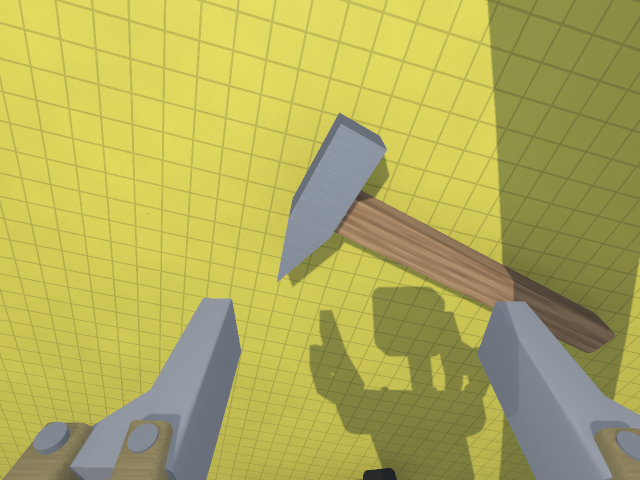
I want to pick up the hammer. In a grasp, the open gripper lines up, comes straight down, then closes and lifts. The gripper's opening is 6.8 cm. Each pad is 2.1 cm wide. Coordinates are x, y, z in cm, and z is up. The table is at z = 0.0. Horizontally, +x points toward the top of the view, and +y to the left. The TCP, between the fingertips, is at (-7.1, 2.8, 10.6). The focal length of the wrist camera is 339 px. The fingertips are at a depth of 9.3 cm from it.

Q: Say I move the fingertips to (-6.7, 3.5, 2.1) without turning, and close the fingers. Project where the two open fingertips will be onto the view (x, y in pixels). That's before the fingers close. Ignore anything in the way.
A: (260, 190) and (401, 191)

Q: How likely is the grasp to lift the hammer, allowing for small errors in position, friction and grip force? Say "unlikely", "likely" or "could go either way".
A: likely

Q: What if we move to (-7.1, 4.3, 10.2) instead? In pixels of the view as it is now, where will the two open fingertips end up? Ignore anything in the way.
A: (189, 314) and (427, 317)

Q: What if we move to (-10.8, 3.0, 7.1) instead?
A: (263, 329) and (425, 330)

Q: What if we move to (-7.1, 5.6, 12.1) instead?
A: (109, 370) and (393, 374)

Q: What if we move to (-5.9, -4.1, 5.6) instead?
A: (445, 207) and (627, 209)
